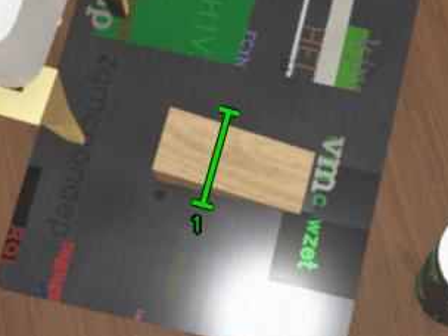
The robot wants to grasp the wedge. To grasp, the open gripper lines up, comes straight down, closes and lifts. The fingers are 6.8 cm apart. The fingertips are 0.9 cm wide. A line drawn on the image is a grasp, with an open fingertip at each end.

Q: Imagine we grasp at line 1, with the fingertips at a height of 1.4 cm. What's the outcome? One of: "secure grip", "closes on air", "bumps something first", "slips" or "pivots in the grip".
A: secure grip
